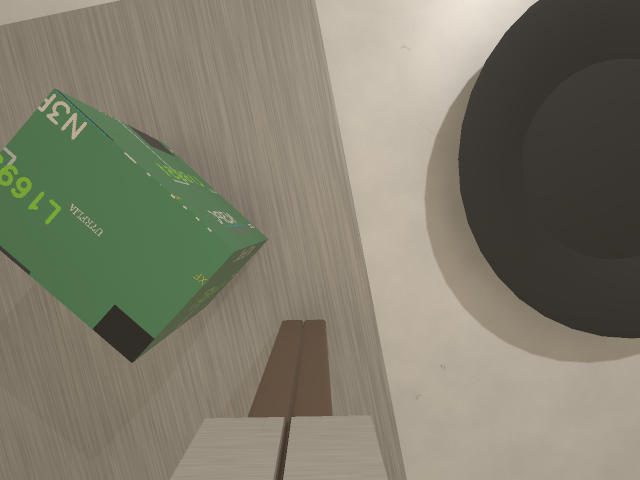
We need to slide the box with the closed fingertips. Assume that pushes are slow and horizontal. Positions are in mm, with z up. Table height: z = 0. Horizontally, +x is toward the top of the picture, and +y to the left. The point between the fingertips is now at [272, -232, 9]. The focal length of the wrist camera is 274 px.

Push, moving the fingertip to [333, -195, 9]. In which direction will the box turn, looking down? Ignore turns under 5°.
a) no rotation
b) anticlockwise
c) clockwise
b

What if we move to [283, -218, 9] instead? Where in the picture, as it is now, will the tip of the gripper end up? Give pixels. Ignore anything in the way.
[281, 318]
